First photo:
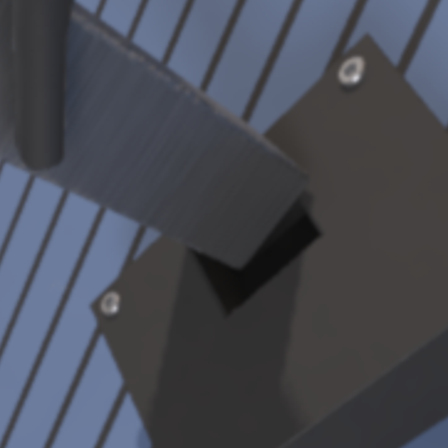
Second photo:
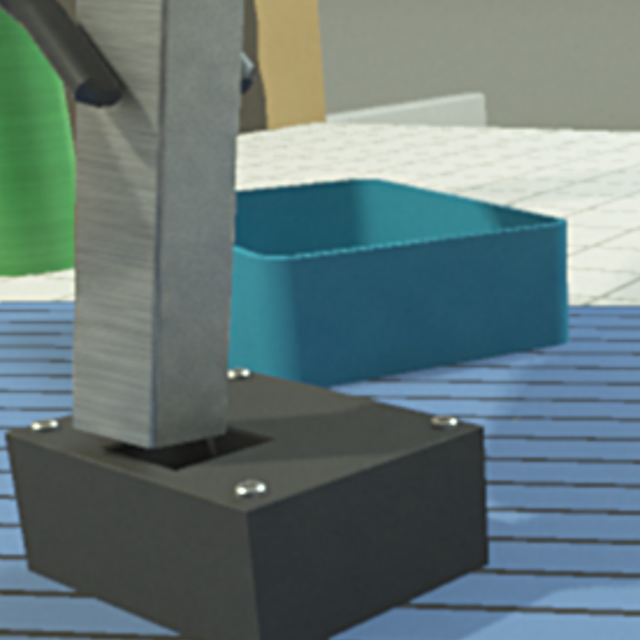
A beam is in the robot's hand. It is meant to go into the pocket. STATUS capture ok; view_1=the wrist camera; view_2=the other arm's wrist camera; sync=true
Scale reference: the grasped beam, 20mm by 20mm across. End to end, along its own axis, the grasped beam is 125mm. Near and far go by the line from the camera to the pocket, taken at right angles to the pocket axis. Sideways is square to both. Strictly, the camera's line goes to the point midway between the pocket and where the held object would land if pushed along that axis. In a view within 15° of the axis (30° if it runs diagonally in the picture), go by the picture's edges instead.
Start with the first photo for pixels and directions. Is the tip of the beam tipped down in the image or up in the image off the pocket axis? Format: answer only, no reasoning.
up
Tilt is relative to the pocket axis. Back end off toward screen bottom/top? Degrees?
Toward screen bottom, 5°
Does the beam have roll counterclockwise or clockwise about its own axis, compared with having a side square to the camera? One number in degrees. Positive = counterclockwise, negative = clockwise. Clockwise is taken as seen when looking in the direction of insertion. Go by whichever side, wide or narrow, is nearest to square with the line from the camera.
-9
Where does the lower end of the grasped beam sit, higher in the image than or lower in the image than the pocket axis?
higher
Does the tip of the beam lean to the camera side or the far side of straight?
It leans to the far side, by 8°.
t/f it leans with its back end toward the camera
true
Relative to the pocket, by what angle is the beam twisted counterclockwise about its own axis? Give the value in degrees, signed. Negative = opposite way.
11
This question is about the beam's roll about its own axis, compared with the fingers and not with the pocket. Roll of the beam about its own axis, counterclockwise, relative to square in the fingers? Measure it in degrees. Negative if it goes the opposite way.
11
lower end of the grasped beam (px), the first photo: (241, 196)
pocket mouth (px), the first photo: (248, 236)
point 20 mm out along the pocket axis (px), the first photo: (187, 191)
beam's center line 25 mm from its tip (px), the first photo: (167, 152)
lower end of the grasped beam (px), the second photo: (150, 429)
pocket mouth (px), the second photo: (188, 443)
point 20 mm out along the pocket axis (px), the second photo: (175, 338)
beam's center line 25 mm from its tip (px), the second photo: (153, 293)
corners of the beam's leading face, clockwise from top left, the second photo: (68, 426), (147, 412), (228, 432), (152, 448)
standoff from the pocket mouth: 3.4 mm
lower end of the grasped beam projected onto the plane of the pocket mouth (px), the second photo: (152, 447)
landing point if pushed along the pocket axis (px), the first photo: (251, 203)
